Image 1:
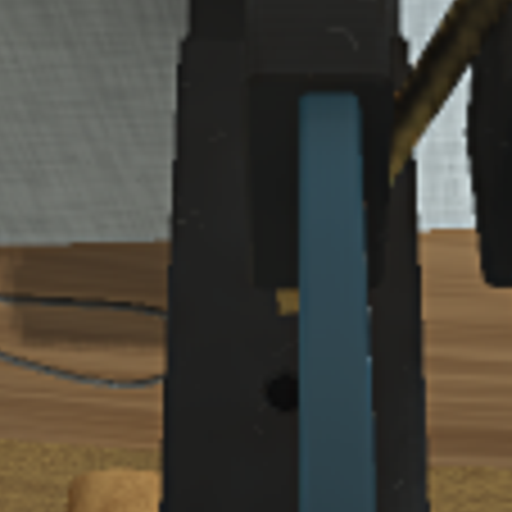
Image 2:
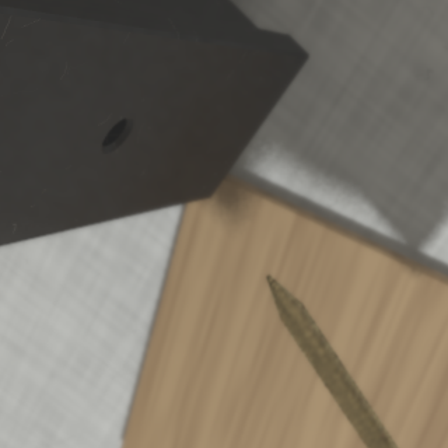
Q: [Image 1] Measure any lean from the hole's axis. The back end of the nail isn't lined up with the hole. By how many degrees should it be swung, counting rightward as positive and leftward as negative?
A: -14°
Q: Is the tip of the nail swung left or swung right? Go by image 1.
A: It's swung left.
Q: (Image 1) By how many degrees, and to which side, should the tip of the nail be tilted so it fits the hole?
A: 14° to the right
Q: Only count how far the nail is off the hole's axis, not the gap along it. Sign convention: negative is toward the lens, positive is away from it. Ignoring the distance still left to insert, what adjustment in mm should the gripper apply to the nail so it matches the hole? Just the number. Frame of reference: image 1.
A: 0.7
